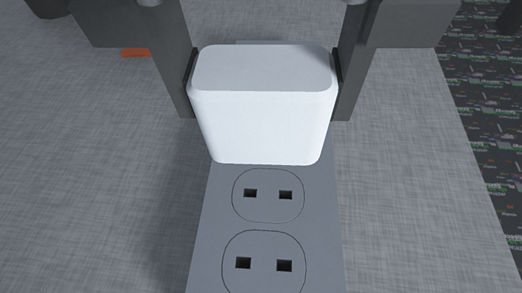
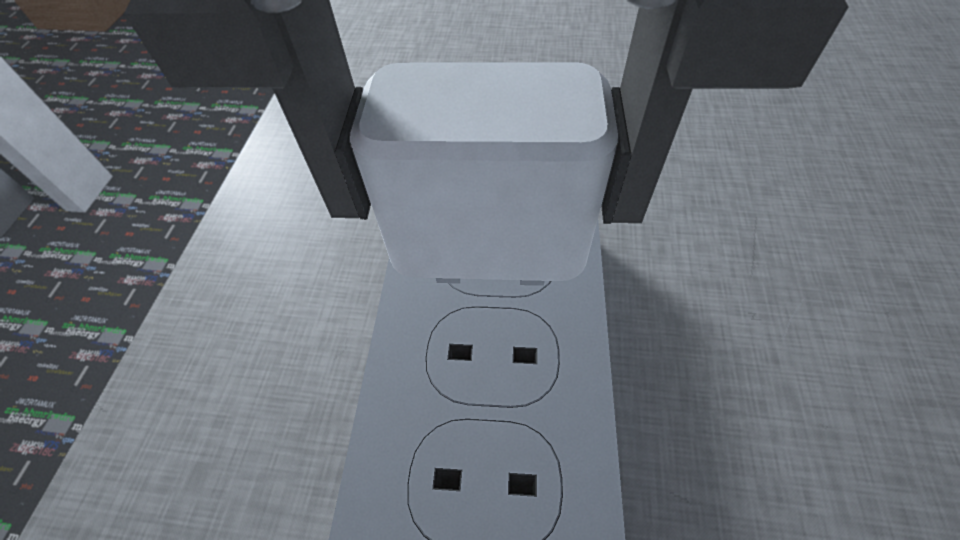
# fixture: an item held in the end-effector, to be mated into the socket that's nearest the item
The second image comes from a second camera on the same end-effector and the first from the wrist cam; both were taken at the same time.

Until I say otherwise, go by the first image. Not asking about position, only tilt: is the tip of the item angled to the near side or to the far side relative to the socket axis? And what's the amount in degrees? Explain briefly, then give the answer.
If it were straight, the item would be seen about 30° from end-on
It's seen about 30° from end-on
Its upper end leans 30 - 30 = 0°
So: 0 degrees
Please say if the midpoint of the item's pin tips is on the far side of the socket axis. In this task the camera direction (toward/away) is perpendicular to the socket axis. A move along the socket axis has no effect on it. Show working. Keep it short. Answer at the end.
The first image: tip at (266,161), socket at (267,193)
The second image: tip at (490,278), socket at (492,353)
Let g be the gap along the axis, d the offset away from the first image's camera, and s the offset to the right in the first image
s ≈ -0.2 mm
In the first image it looks 15.2 mm out along the axis: 0.4 g + 0.92 d = 15.2
In the second image it looks 19.7 mm out along the axis: 0.41 g - 0.91 d = 19.7
Solving: g = 43.1 mm, d = -2.2 mm
So: No
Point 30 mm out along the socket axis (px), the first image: (266,170)
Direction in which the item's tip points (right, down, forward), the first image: [0.04, 0.56, 0.83]
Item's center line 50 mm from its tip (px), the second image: (484,129)
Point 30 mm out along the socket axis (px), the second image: (490,310)
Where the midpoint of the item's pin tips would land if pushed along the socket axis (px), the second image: (492,347)
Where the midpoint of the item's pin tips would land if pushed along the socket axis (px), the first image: (267,197)
